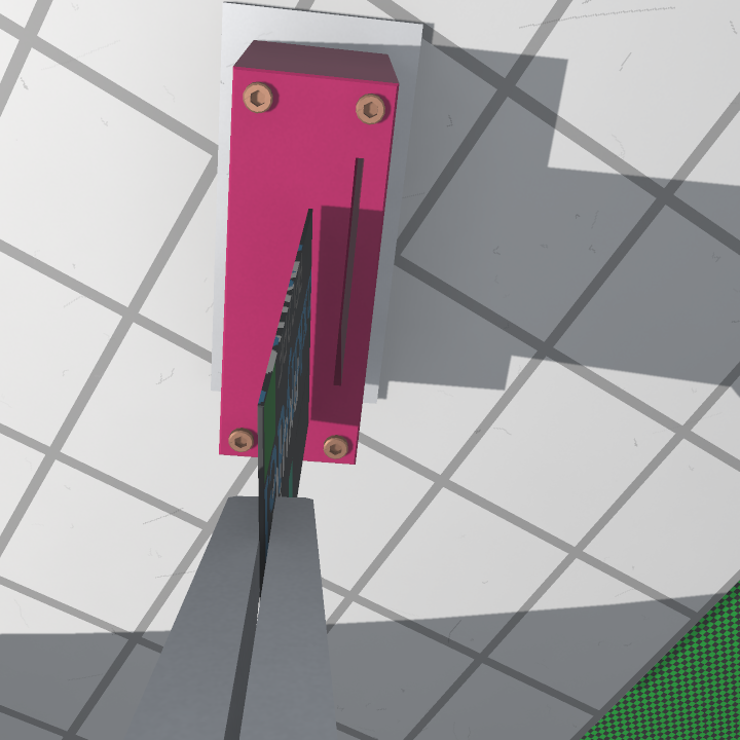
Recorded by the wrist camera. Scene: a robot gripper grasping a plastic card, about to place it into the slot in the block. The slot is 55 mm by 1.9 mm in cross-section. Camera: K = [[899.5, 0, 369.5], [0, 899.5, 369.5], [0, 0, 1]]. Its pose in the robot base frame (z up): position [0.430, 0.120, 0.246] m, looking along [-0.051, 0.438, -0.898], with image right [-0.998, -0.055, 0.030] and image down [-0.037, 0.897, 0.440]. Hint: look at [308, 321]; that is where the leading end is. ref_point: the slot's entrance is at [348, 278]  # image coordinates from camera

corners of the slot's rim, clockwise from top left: [355, 159], [364, 160], [341, 384], [333, 383]
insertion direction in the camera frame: [-0.03, -0.44, 0.90]
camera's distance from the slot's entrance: 20.6 cm
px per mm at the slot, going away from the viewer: 4.1
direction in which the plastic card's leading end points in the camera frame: [0.02, -0.46, 0.89]
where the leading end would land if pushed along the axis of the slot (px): [309, 318]
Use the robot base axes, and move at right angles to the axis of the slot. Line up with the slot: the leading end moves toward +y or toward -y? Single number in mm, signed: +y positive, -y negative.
-10.2
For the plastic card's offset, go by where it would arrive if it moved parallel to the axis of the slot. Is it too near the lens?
No
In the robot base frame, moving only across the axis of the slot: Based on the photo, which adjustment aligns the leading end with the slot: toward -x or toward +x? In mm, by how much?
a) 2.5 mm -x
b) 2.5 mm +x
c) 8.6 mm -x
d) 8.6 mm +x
c
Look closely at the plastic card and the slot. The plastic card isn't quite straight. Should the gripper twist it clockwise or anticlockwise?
clockwise
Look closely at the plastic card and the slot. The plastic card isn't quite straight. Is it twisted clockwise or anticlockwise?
anticlockwise
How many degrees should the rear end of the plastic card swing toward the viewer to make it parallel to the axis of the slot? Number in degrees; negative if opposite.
2
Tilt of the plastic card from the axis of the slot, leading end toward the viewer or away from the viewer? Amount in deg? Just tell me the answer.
2° toward
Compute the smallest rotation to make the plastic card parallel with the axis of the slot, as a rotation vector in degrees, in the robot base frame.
[2, -3, 0]
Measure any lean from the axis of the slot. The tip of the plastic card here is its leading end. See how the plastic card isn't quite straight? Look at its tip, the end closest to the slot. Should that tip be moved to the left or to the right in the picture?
Left
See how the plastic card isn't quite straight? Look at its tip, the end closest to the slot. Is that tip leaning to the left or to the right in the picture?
Right
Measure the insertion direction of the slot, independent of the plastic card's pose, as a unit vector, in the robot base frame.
[0.00, 0.00, -1.00]
